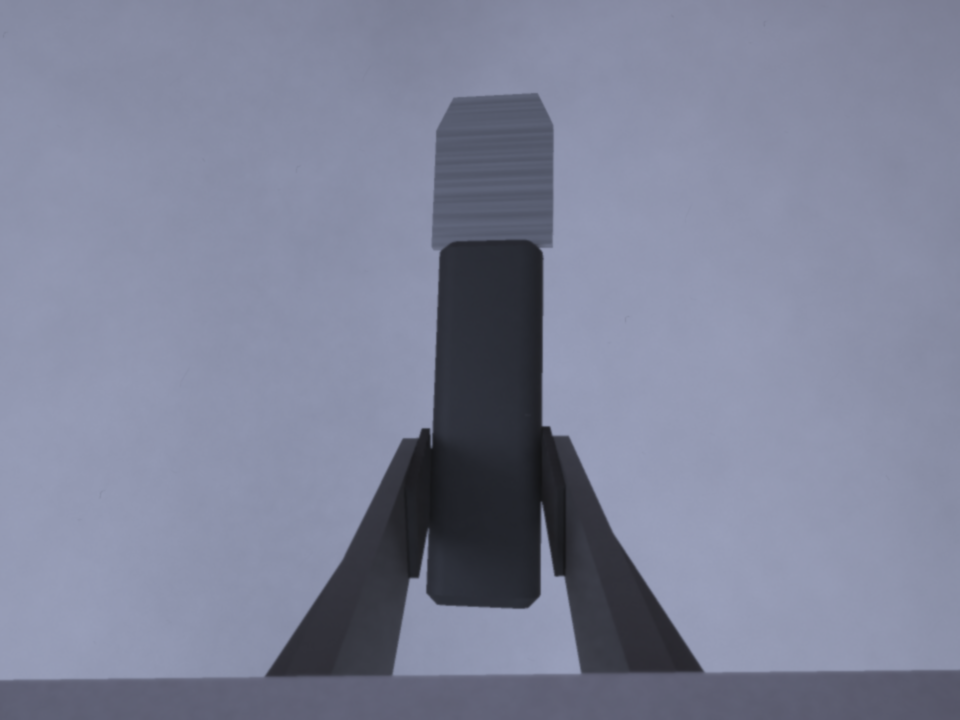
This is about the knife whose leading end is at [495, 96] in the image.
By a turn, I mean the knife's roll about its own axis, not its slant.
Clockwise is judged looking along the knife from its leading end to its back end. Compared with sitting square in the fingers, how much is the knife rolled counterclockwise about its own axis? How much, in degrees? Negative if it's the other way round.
-6.8
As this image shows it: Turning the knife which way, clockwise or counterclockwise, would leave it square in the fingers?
Clockwise
